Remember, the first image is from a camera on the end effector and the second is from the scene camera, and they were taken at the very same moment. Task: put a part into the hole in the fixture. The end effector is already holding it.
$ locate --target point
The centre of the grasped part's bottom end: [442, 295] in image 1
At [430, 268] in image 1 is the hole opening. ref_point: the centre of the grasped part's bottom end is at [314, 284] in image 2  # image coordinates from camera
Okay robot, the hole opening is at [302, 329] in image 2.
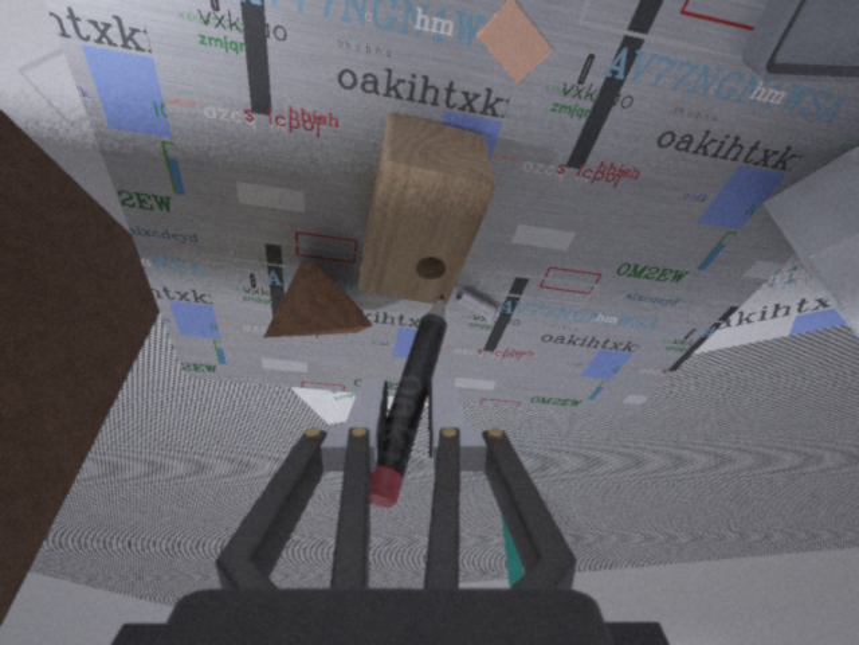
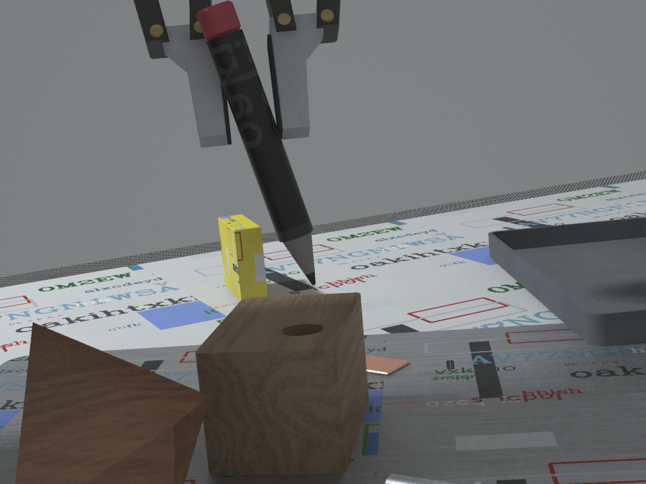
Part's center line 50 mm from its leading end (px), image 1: [416, 378]
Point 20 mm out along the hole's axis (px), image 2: [297, 275]
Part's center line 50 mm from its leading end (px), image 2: [266, 152]
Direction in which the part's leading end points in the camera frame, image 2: [0.33, 0.92, 0.20]
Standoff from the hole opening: 17 mm
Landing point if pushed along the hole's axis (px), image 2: [318, 329]
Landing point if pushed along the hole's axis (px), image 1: [441, 272]
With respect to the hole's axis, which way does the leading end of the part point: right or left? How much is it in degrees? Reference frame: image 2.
Right, 14 degrees
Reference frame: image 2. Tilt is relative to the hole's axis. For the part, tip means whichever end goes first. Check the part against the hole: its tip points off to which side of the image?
Right
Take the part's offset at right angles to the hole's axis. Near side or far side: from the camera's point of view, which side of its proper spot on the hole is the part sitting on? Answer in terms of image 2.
Near side
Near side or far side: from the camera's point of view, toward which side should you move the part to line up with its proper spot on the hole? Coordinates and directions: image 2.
Far side
